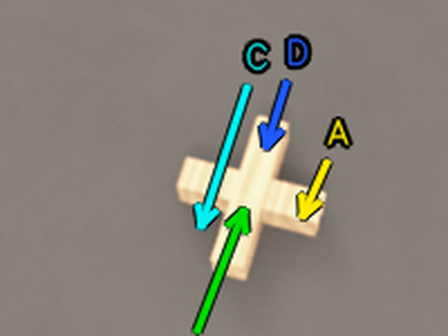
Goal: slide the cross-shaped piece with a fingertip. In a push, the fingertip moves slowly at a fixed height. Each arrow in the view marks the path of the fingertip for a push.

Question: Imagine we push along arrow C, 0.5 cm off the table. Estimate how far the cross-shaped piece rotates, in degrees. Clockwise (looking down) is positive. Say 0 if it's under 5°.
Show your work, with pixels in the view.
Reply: The push goes from (247, 87) to (201, 225).
In the view, it goes mostly down.
The center of mass is at (251, 197).
The push's line passes left of the center of mass.
Pushing down, left of the center of mass, turns it counterclockwise.
Answer: -45
